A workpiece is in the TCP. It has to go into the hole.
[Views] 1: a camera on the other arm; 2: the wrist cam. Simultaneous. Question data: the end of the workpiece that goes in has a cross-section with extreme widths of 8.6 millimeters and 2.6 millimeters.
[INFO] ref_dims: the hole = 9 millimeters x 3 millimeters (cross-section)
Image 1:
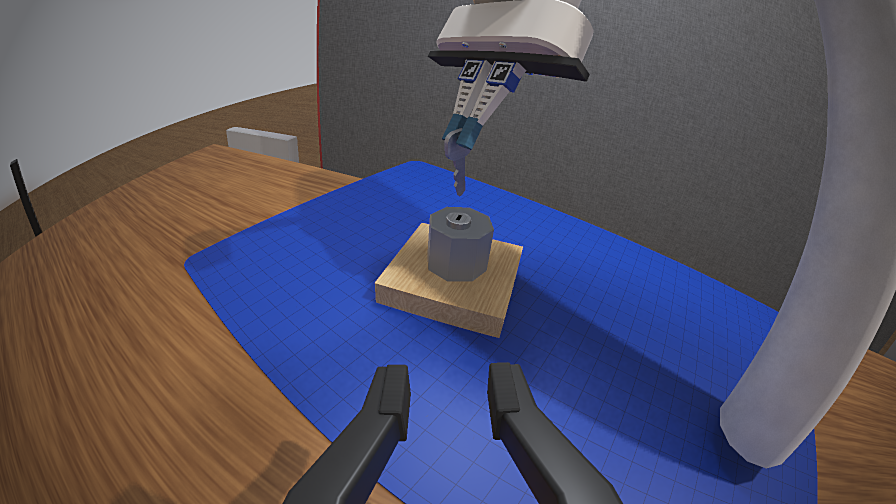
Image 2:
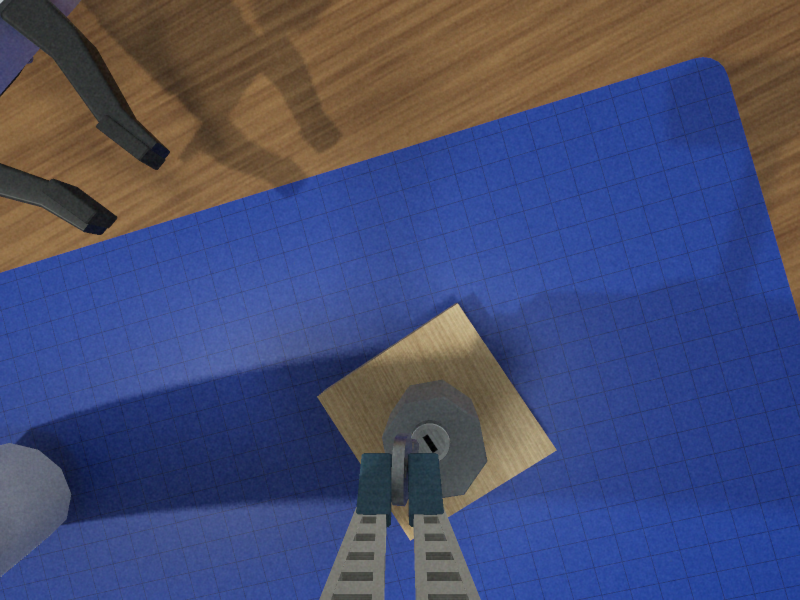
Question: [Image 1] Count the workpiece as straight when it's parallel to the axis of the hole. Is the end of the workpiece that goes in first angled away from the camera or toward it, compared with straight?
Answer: away
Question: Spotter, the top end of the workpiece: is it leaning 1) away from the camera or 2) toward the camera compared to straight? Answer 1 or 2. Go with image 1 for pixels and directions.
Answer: 2
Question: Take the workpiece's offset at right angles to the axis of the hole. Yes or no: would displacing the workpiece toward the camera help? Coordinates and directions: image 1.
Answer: No
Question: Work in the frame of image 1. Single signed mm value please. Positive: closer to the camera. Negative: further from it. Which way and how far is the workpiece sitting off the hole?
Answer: 9.6
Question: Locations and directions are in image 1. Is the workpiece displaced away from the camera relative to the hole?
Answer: No
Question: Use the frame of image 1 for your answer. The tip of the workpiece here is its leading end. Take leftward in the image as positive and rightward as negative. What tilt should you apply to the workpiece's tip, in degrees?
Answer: 6°
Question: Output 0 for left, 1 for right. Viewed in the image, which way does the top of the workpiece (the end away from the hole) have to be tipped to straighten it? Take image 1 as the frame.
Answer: 1
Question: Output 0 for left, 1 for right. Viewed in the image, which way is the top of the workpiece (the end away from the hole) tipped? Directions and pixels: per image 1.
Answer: 0
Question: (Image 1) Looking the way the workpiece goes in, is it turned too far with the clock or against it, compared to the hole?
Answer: With it
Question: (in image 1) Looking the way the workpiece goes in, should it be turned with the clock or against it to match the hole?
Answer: Against it
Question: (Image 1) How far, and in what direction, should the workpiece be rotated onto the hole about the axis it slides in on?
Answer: 34 degrees counterclockwise
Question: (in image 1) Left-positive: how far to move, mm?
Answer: -1.5 mm
